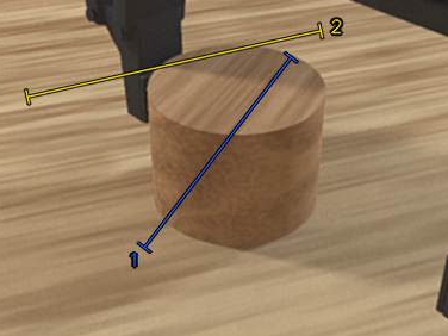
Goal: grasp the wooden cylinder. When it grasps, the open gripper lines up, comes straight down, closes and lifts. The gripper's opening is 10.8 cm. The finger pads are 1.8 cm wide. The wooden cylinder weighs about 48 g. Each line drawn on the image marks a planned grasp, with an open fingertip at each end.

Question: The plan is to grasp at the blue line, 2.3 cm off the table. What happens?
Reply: It's held firmly, and lifts cleanly.
